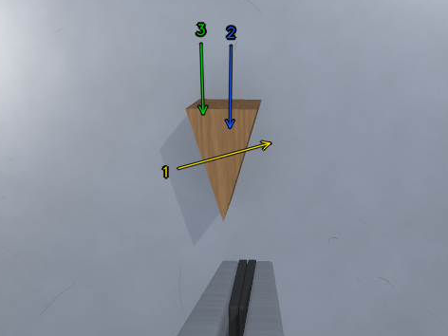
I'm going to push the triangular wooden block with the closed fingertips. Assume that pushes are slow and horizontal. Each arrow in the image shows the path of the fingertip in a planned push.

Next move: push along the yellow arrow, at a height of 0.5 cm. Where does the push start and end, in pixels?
From (178, 168) to (269, 143)

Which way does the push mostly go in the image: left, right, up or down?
right

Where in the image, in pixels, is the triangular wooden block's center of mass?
(226, 140)

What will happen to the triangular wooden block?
It slides, and turns counterclockwise by about 70° (seen from above).
